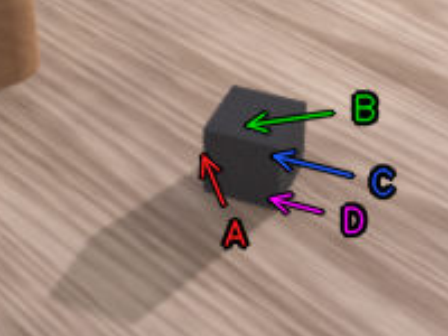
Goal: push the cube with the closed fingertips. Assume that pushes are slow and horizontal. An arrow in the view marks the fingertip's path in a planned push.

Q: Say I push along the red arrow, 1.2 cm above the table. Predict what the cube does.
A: It slides, and turns clockwise by about 35° (seen from above).
